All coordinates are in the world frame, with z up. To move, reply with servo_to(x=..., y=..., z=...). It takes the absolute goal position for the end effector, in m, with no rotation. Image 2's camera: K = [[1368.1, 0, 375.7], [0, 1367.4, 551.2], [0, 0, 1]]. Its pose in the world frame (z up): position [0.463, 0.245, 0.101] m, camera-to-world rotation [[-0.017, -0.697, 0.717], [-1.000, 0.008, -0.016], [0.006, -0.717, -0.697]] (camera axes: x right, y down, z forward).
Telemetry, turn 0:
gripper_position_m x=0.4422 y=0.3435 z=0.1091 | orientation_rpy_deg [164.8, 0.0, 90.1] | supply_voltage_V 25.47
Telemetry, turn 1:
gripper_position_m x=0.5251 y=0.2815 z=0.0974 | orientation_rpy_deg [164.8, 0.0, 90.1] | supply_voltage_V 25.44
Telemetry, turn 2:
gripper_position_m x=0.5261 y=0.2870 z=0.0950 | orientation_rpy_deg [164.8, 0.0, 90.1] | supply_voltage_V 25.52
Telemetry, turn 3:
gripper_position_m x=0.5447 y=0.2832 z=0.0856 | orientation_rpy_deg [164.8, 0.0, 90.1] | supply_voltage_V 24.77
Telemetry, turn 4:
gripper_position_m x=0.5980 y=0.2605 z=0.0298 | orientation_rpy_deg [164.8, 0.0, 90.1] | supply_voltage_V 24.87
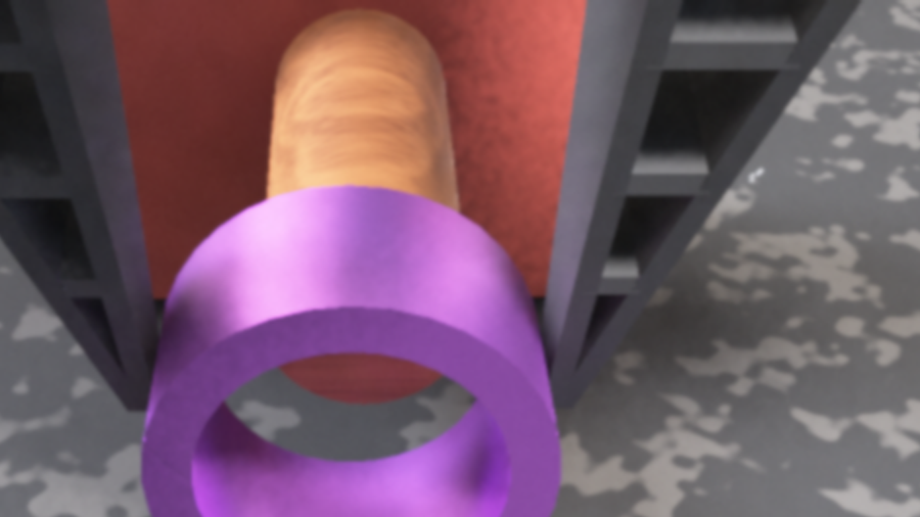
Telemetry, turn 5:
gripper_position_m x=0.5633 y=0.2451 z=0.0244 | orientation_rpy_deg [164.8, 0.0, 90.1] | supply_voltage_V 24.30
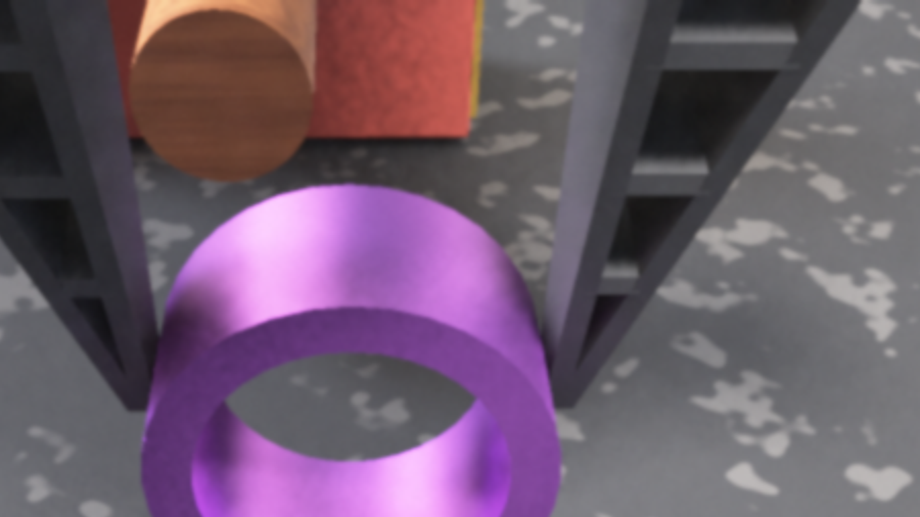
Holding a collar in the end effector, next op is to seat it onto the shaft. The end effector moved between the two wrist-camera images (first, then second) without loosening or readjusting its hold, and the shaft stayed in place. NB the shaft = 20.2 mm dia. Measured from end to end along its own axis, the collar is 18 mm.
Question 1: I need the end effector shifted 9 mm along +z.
servo_to(x=0.5633, y=0.2451, z=0.0334)

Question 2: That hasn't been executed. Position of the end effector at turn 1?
x=0.5251 y=0.2815 z=0.0974
